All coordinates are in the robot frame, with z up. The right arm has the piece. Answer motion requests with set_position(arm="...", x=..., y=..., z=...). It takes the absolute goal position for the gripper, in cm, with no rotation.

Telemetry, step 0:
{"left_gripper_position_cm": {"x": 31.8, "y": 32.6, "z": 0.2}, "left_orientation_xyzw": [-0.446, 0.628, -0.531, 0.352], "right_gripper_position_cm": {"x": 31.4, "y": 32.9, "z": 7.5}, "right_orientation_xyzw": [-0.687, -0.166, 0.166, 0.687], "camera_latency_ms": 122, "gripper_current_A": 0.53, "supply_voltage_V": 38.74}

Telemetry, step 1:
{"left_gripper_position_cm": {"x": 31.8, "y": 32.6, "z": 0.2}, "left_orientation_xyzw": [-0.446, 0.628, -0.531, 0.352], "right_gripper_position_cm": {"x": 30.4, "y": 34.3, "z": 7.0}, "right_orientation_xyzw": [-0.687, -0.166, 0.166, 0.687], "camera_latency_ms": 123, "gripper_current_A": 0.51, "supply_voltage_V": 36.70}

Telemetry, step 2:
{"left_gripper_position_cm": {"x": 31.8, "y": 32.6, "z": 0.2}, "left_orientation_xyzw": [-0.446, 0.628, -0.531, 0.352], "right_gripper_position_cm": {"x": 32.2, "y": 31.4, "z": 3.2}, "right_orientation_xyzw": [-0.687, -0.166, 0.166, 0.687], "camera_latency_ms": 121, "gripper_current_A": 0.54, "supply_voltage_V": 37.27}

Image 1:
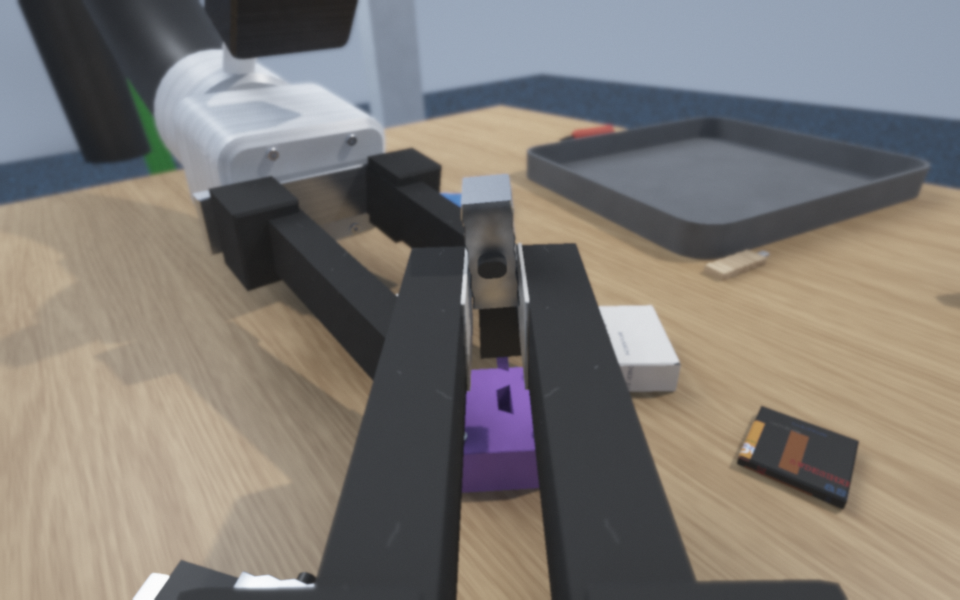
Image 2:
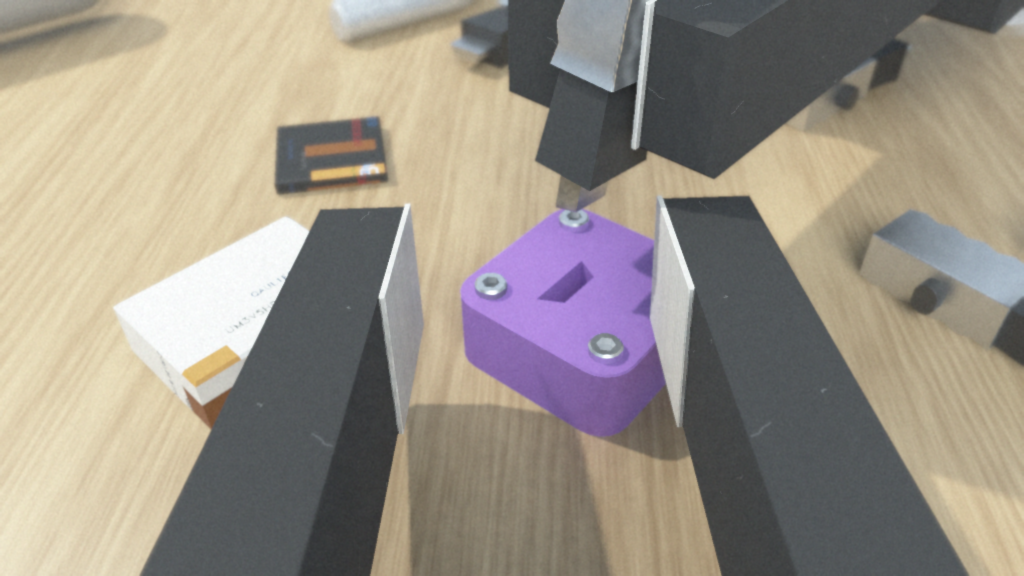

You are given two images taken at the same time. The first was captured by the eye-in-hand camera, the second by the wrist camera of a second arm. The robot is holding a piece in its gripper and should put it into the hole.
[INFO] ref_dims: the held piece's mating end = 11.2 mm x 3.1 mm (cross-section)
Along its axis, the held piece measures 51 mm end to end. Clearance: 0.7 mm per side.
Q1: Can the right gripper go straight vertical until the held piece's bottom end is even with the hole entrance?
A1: set_position(arm="right", x=32.2, y=31.4, z=1.5)
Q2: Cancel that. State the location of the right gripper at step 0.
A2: {"x": 31.4, "y": 32.9, "z": 7.5}
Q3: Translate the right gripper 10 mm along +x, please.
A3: set_position(arm="right", x=33.2, y=31.4, z=3.2)
